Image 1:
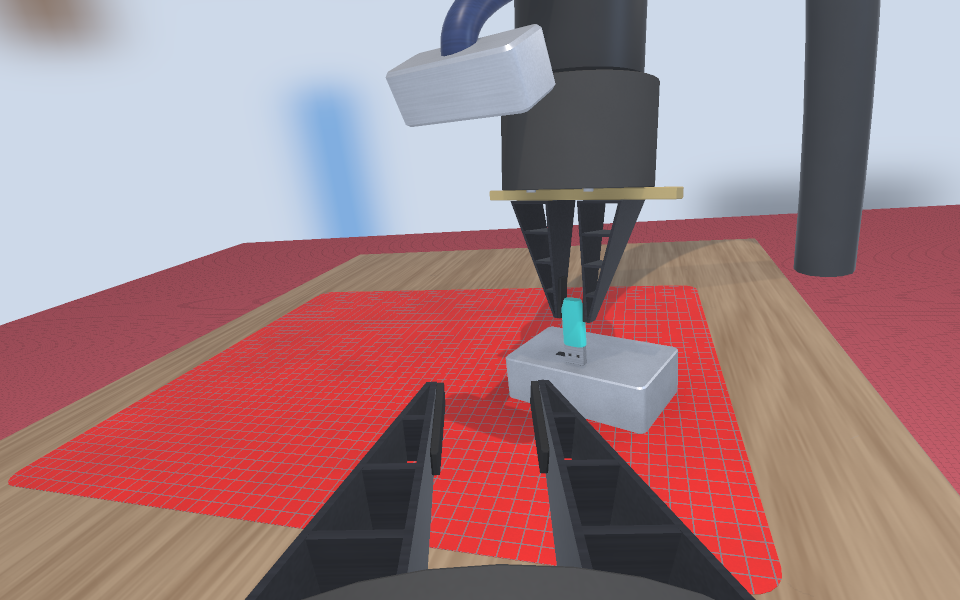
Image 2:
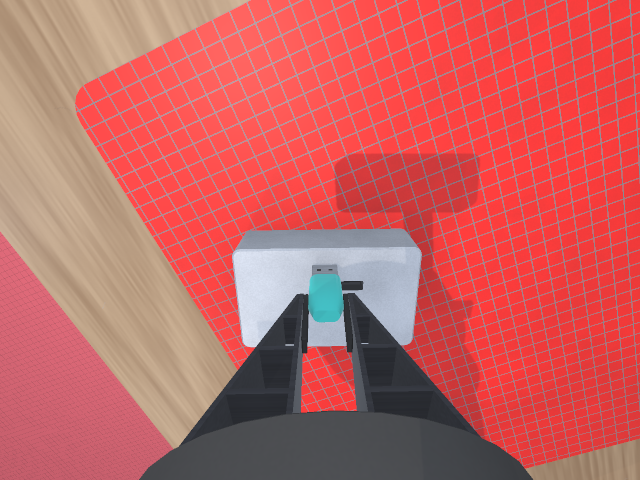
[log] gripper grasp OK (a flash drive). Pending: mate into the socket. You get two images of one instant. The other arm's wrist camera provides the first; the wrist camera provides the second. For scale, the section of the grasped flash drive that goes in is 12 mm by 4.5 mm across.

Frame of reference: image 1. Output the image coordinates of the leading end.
[576, 362]
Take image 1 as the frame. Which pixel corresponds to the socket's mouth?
[565, 354]
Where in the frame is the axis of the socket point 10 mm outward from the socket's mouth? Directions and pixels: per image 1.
[565, 340]
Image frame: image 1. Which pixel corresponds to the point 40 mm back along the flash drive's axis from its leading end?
[572, 299]
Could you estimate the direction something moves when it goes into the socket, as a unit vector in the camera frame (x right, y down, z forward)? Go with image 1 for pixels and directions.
[0.11, 0.94, 0.32]
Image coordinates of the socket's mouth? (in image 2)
[350, 285]
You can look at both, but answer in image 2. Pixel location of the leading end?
[324, 268]
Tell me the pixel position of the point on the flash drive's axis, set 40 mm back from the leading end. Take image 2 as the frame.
[326, 316]
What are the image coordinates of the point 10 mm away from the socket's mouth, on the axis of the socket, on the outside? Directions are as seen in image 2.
[352, 296]
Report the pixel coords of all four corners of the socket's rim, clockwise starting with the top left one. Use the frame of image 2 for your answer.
[337, 281], [363, 280], [363, 290], [337, 290]
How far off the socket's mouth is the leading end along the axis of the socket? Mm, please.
1.9 mm
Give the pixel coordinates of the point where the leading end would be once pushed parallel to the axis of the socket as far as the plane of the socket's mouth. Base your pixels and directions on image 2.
[324, 267]
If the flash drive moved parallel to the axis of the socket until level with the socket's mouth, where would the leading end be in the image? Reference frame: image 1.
[576, 365]
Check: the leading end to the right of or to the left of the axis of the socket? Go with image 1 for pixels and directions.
right
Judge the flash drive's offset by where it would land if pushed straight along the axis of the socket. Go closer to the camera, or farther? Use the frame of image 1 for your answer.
Farther.
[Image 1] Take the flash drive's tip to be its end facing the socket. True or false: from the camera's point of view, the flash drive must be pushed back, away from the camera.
True
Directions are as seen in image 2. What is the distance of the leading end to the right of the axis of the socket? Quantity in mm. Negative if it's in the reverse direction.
-11.7
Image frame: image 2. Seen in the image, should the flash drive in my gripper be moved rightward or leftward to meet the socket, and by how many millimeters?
Rightward, 11.7 mm
